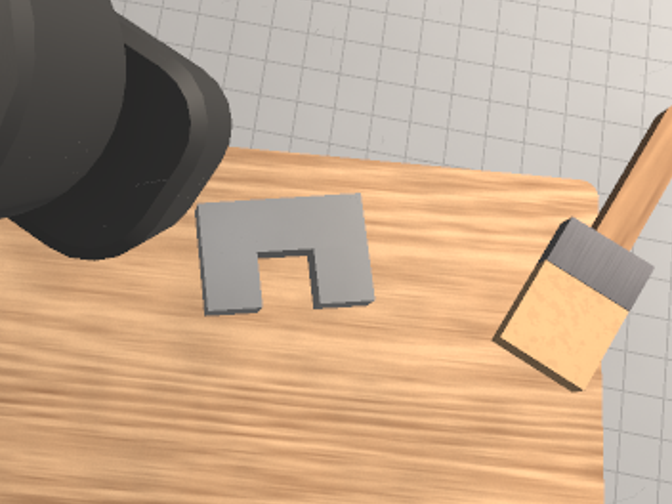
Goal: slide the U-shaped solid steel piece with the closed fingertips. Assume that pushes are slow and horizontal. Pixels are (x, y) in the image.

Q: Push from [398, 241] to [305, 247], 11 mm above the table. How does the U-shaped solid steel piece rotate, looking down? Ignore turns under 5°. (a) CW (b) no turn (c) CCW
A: b
